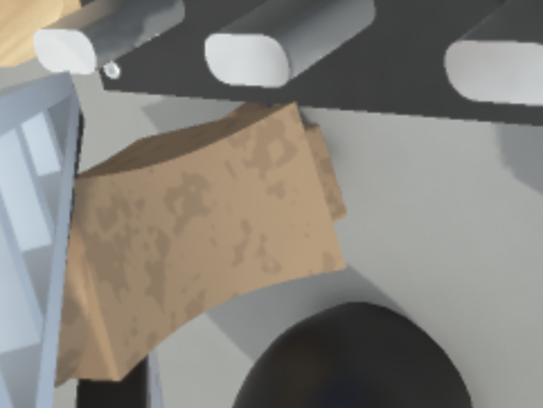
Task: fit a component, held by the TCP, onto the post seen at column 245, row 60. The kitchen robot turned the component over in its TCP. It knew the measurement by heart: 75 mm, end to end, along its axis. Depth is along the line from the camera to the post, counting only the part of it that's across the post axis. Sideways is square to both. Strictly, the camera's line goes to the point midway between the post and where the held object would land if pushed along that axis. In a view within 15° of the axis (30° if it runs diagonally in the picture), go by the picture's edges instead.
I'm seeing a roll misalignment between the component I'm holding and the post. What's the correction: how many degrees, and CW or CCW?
14.9° CW
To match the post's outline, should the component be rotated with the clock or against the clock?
with
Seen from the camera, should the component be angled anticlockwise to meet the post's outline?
No
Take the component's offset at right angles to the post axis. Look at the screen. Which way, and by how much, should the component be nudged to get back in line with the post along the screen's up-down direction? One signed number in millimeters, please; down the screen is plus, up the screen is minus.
-16.8 mm
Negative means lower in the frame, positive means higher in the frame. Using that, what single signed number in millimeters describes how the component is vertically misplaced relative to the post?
-16.8 mm
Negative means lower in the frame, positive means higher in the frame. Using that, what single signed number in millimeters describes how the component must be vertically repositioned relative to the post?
+16.8 mm
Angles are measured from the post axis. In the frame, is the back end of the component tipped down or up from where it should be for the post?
up
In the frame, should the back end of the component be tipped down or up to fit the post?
down
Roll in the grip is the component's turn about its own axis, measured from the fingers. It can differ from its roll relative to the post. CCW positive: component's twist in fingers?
+15.7°
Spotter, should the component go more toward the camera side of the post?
No
